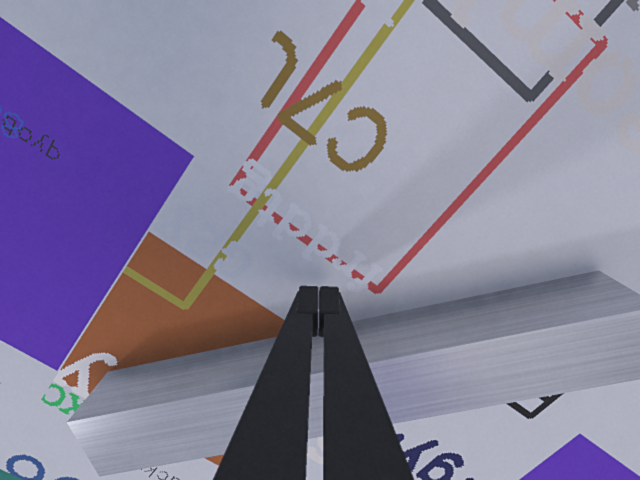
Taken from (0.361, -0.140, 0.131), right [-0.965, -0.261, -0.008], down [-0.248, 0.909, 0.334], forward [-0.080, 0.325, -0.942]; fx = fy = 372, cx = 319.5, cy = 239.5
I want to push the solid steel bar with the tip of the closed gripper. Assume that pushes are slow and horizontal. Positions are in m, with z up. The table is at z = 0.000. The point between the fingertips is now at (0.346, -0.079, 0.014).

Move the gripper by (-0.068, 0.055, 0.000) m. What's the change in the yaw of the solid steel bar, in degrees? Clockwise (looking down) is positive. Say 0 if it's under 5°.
26

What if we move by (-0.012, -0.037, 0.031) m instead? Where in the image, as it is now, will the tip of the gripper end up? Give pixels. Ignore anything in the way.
(404, 239)

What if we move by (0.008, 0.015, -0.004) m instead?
(287, 322)

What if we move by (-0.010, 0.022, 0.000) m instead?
(328, 355)
